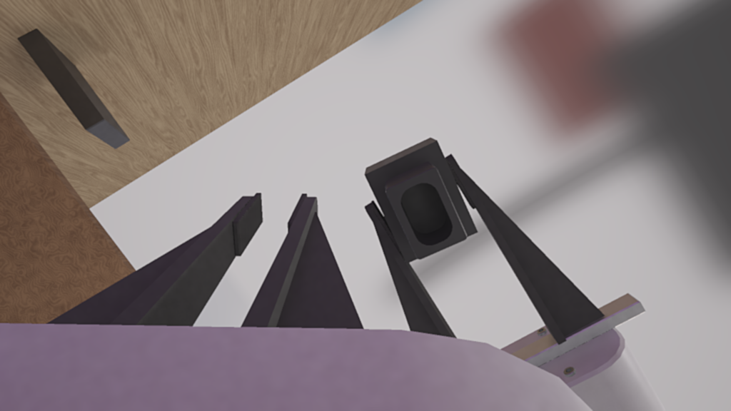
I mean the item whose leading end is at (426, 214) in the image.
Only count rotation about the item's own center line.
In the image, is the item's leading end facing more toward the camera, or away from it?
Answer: toward

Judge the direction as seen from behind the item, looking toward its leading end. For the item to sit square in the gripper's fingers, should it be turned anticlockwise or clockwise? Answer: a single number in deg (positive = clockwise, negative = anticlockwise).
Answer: 6.7
